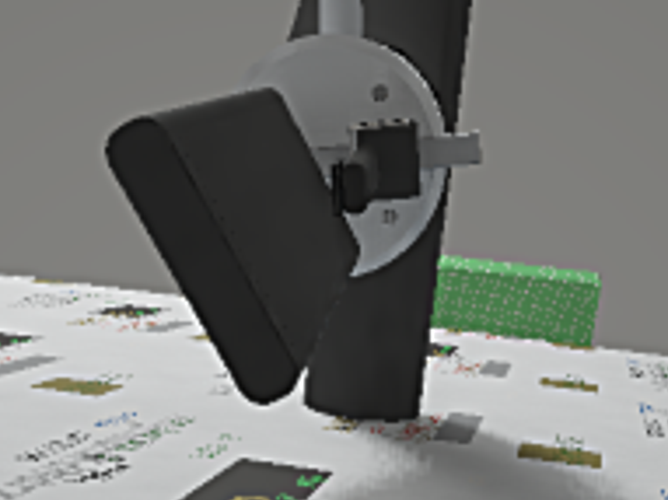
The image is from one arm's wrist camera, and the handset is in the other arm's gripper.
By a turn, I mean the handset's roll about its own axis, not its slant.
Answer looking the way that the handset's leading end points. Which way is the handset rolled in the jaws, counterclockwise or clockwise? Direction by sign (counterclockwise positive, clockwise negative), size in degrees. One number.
-23
